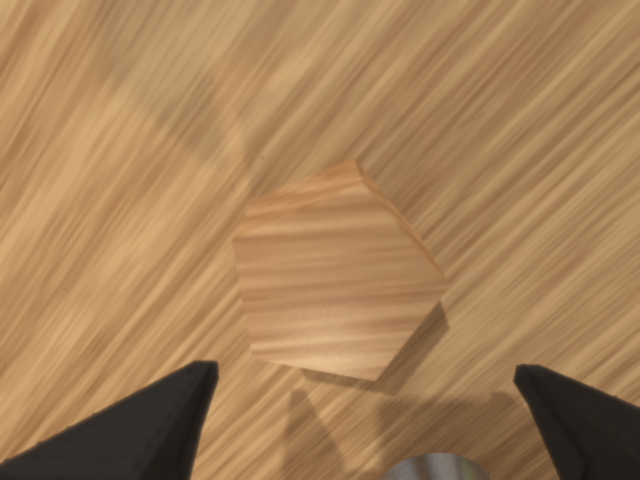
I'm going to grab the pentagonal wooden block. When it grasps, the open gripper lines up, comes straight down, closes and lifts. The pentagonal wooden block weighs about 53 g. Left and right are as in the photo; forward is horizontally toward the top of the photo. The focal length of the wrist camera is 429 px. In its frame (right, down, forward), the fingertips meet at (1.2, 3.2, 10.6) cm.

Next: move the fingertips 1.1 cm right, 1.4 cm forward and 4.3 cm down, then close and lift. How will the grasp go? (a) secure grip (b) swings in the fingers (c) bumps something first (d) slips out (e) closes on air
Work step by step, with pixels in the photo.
Open fingertips: (275, 250) and (497, 254)
Their height above the table: 1.2 cm
Way in: a finger hits the pentagonal wooden block at (265, 297).
Answer: c

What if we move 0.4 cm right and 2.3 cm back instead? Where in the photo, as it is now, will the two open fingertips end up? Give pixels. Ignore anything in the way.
(239, 440) and (513, 443)

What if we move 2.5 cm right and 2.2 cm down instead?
(320, 321) and (567, 324)
